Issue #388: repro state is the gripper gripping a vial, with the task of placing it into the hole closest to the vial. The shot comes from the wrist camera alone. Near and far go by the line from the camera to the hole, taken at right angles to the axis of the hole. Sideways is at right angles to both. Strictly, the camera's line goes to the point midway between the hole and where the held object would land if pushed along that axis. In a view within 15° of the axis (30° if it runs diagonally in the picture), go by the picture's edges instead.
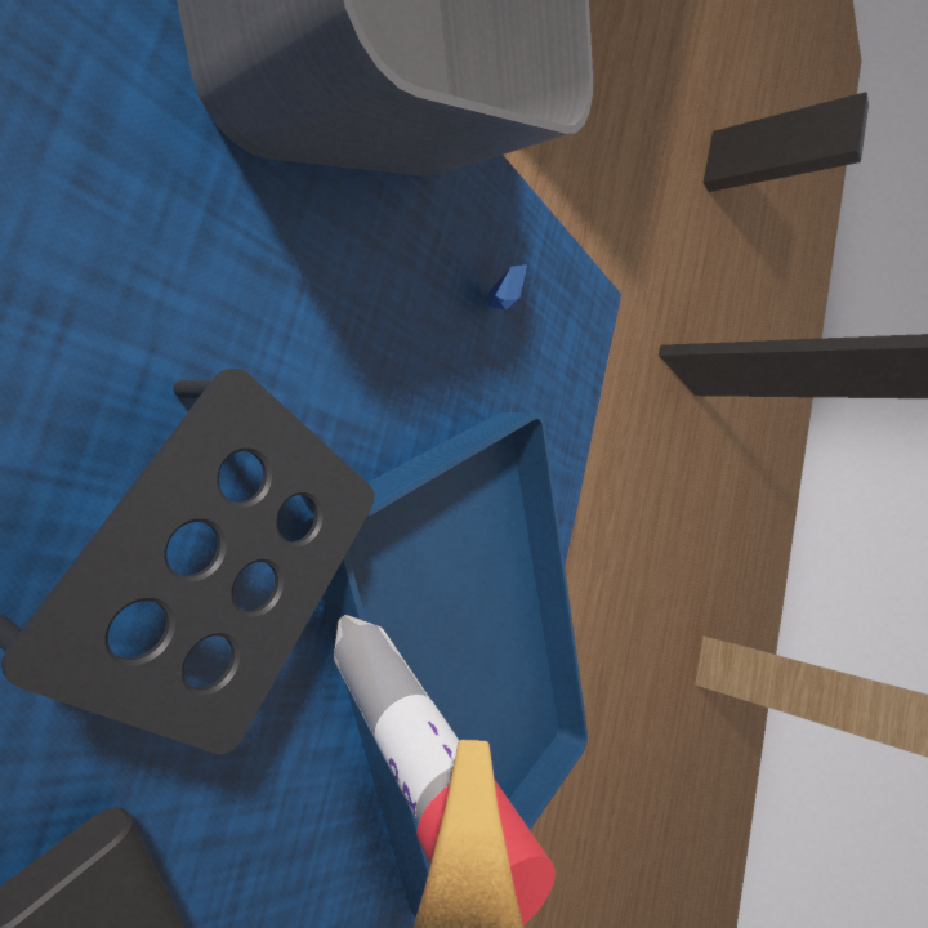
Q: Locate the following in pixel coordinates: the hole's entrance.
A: [258, 587]
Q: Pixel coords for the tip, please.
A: [344, 621]
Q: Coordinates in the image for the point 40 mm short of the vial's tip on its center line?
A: [420, 747]
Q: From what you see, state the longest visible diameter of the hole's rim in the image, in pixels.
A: 53 px
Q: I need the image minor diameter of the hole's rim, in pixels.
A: 42 px
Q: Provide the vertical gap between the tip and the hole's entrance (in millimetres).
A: 41.3 mm
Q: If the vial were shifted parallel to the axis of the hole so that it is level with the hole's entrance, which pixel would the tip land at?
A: [246, 582]
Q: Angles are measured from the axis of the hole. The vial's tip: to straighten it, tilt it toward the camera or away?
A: Toward, by 10°.
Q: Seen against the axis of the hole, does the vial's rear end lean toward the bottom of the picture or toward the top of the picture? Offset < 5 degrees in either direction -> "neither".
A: Down
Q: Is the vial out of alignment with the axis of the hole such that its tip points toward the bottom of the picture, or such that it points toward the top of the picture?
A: Up
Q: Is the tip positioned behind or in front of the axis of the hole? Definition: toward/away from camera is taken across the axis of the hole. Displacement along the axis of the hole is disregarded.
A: In front
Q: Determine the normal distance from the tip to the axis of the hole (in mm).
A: 4.2 mm
